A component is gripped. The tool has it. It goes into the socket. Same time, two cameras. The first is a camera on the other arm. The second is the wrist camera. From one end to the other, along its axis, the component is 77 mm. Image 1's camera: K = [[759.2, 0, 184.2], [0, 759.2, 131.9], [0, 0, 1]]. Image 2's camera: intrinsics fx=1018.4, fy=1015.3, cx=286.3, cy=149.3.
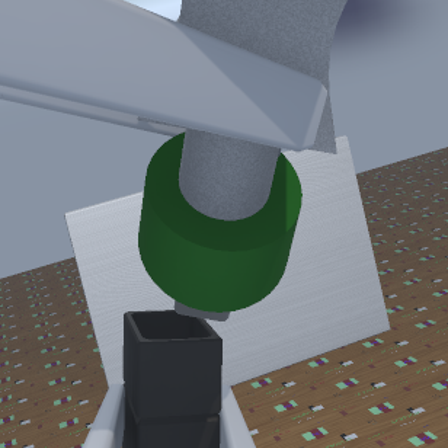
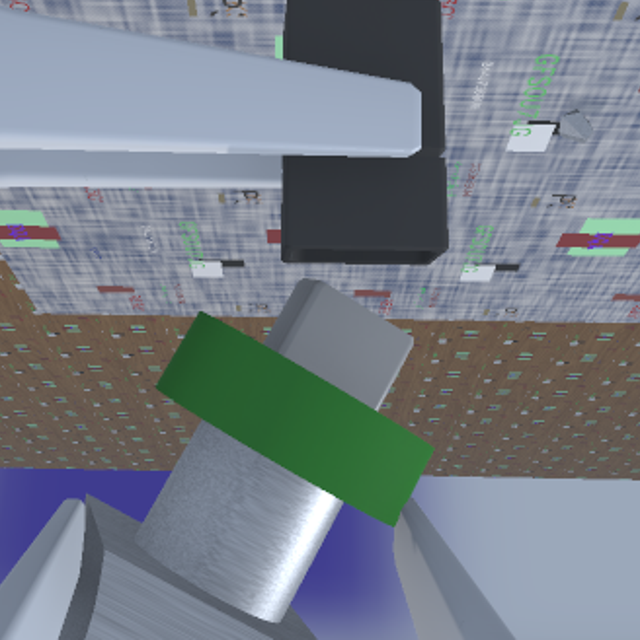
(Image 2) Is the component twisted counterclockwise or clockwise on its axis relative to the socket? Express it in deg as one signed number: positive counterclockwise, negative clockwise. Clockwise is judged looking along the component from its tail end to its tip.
-16
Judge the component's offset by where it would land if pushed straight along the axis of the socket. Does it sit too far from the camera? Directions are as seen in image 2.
Yes.
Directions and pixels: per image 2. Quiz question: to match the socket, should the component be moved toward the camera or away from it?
Toward it
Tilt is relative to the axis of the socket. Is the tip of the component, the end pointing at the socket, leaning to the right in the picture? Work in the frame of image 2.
Yes
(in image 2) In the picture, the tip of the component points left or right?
right
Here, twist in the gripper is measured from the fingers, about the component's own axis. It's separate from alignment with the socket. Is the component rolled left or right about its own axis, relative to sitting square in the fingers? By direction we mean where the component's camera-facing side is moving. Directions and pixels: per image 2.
right
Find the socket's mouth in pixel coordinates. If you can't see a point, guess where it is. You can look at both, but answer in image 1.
[170, 324]
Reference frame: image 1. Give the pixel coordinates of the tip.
[204, 288]
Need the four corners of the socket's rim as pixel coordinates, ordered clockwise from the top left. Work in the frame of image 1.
[130, 312], [191, 310], [213, 336], [145, 340]
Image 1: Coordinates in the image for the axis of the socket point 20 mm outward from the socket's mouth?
[171, 221]
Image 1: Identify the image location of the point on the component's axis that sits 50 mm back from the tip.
[247, 55]
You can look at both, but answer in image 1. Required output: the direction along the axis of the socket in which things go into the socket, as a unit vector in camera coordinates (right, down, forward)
[-0.01, 1.00, 0.01]
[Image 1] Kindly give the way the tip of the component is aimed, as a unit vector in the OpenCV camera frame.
[-0.13, 0.87, 0.48]
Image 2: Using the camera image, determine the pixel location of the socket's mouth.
[361, 257]
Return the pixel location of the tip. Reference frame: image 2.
[357, 307]
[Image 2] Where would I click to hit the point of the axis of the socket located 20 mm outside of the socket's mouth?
[362, 395]
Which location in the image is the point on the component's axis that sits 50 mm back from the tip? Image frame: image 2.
[188, 614]
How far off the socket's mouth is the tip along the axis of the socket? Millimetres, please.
6.8 mm
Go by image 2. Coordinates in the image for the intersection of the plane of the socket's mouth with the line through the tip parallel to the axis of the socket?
[357, 263]
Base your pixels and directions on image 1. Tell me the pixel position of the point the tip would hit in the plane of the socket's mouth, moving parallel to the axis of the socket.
[204, 322]
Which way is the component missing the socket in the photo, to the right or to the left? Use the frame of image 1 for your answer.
It's missing it to the right.
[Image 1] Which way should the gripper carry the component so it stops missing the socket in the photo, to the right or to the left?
It should carry it to the left.
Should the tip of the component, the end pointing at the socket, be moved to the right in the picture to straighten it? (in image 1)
Yes
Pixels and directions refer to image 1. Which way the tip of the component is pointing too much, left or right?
It points too much to the left.
